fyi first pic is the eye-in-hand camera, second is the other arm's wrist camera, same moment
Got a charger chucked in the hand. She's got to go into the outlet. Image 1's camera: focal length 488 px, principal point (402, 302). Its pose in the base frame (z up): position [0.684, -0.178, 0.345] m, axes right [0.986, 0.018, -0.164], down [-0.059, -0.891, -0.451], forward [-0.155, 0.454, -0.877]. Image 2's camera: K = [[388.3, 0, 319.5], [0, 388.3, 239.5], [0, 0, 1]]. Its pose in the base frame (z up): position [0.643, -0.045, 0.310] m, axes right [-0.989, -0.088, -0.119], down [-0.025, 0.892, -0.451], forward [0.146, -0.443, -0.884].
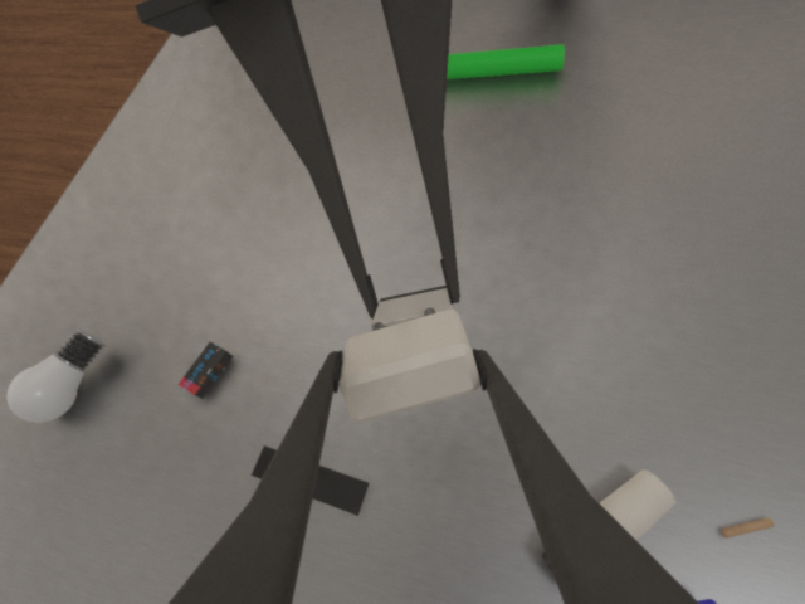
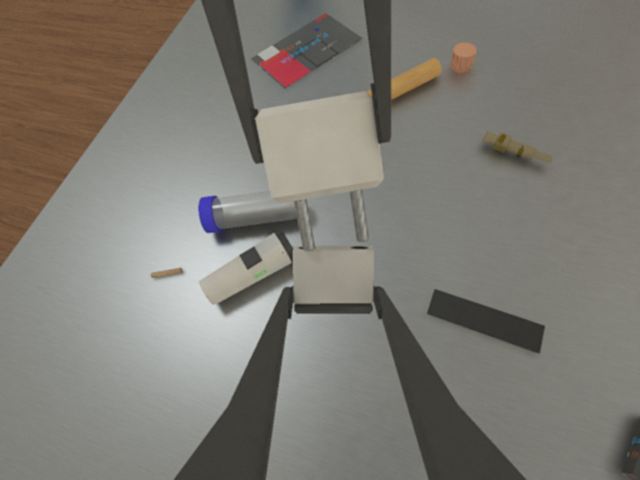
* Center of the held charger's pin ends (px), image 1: (404, 319)
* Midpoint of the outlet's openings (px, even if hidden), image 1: (411, 329)
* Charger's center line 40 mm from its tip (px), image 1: (408, 373)
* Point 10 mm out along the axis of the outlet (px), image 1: (408, 343)
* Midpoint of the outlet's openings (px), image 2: (333, 247)
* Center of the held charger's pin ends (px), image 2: (336, 245)
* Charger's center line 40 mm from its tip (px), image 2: (317, 127)
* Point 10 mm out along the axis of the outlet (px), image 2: (333, 220)
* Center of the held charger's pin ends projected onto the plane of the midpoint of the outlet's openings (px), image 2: (336, 250)
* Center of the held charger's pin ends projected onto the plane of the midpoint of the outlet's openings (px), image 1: (404, 317)

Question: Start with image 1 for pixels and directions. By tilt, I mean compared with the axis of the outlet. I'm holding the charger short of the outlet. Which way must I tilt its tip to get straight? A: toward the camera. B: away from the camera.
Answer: A

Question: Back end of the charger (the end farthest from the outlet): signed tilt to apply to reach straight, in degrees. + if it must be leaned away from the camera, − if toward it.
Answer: 7°

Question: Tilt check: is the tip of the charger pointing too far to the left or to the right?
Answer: left

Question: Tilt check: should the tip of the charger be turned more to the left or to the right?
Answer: right

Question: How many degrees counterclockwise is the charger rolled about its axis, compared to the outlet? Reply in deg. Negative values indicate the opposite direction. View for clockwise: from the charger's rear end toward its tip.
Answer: 1

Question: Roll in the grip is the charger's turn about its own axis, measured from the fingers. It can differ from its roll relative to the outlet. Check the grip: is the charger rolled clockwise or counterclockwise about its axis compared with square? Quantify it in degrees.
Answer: Counterclockwise, 17 deg

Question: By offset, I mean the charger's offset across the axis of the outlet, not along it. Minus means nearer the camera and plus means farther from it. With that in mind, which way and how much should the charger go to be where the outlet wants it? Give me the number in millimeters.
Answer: +4.4 mm

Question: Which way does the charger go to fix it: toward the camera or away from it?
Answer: Away from the camera, 4.4 mm.
